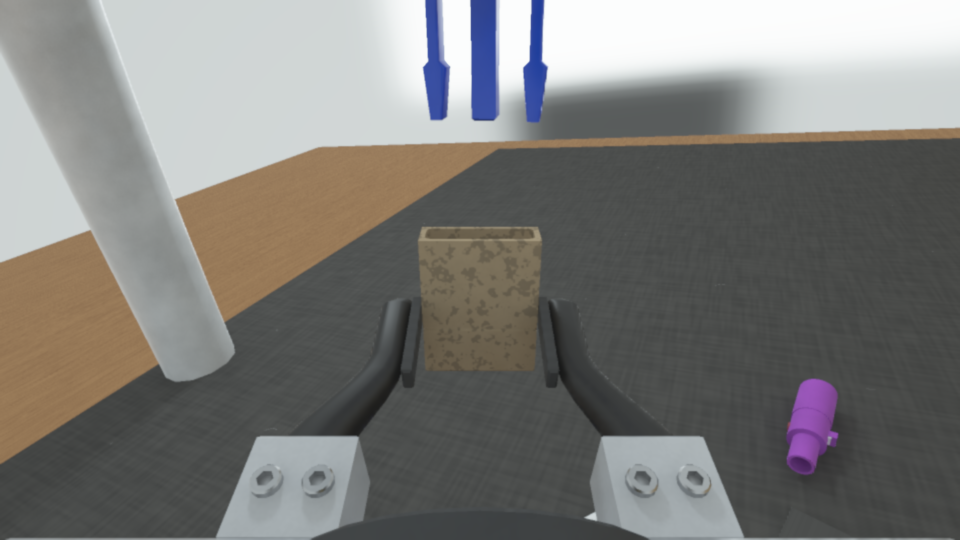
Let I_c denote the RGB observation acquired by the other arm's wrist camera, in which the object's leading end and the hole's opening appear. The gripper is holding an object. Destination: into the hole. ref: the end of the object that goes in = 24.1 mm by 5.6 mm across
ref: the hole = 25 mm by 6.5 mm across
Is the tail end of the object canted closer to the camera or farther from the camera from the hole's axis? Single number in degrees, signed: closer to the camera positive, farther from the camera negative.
0.1
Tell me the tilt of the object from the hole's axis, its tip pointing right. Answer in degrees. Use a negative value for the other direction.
0.4
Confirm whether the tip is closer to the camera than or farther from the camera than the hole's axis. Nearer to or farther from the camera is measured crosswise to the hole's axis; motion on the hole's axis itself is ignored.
closer
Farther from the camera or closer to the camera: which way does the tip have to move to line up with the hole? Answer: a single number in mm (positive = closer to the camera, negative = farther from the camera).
-3.7
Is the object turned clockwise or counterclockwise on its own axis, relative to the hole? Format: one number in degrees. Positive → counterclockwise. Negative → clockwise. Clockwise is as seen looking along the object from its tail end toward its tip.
-9.2
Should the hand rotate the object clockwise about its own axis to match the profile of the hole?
no
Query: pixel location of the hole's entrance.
[479, 233]
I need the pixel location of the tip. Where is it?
[485, 119]
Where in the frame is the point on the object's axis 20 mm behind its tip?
[485, 6]
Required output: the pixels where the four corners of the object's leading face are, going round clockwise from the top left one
[429, 120], [436, 116], [540, 118], [539, 122]
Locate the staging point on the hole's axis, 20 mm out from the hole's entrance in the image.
[479, 145]
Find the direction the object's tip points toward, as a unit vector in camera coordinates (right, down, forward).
[0.01, 0.90, 0.43]
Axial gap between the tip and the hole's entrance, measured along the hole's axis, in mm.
26.0 mm
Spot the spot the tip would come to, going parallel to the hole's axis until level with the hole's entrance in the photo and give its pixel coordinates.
[485, 239]
